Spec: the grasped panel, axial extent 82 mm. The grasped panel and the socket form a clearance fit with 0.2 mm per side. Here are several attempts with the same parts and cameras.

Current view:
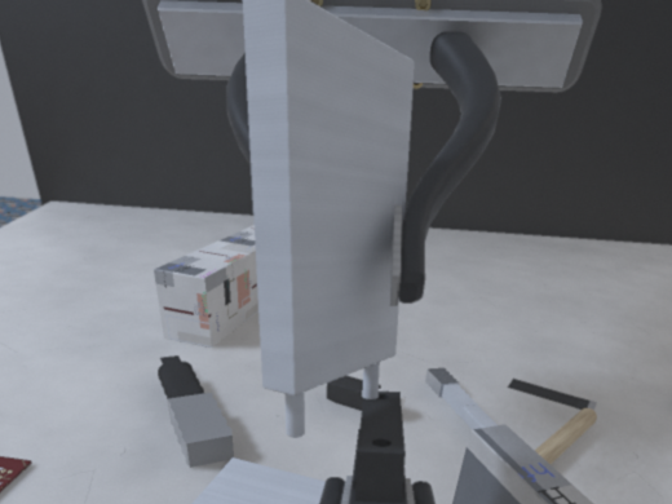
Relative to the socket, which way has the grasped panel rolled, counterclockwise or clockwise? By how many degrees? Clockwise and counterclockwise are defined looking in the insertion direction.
Clockwise, 30°
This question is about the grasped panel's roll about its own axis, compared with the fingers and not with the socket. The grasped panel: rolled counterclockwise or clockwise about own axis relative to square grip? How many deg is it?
Clockwise, 30°
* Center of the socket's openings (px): (381, 417)
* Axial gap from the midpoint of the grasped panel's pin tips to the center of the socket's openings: 0.2 mm

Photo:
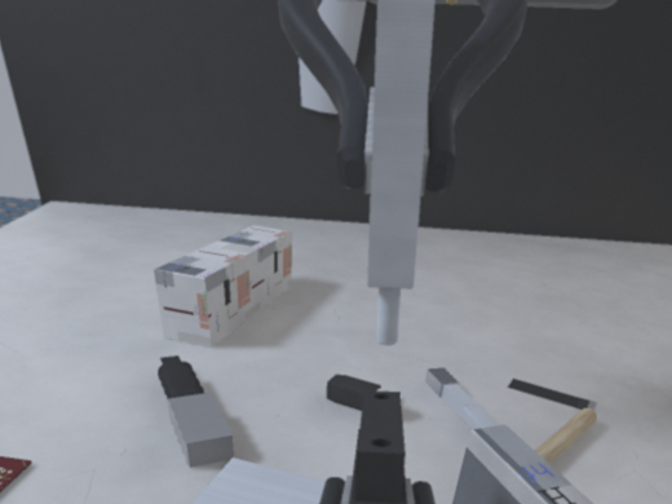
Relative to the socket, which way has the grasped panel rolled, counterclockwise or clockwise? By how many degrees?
0°
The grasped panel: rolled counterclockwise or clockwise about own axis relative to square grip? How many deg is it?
0°
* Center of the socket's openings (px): (381, 417)
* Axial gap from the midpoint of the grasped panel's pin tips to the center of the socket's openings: 23.7 mm

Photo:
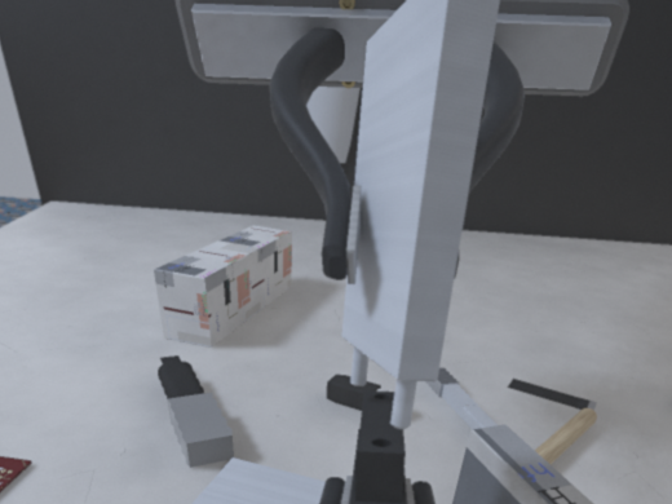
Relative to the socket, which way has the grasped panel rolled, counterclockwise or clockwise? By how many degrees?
Counterclockwise, 19°
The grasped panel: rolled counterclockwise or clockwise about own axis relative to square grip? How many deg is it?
Counterclockwise, 19°
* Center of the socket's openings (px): (381, 417)
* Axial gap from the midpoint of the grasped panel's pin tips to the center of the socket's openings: 4.8 mm

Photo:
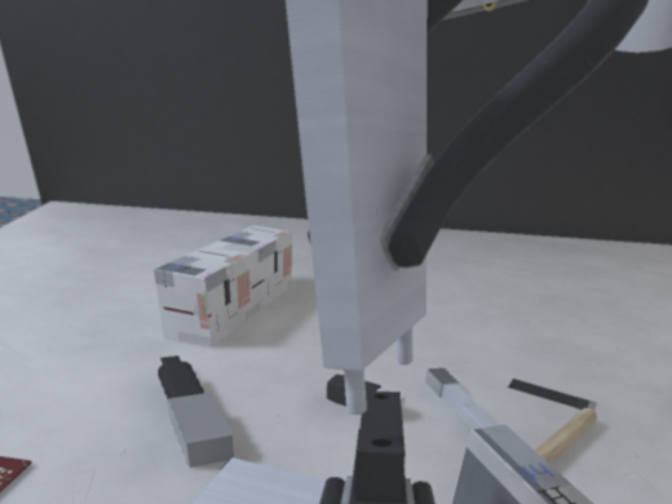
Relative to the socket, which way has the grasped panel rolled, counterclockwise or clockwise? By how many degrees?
Clockwise, 21°
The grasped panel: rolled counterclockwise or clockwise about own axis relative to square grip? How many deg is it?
Counterclockwise, 14°
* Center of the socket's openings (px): (381, 417)
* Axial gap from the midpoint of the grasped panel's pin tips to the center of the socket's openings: 9.0 mm

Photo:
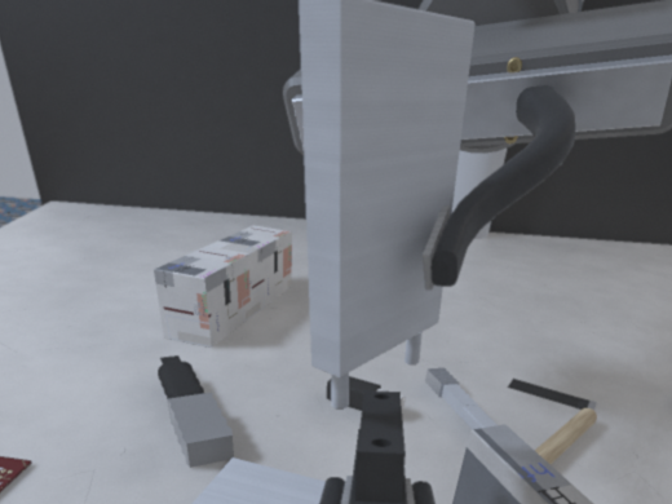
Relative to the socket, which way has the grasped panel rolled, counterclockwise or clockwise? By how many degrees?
Clockwise, 35°
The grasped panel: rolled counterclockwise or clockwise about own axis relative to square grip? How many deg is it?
Clockwise, 19°
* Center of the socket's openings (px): (381, 417)
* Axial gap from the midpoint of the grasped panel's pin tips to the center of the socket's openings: 5.1 mm
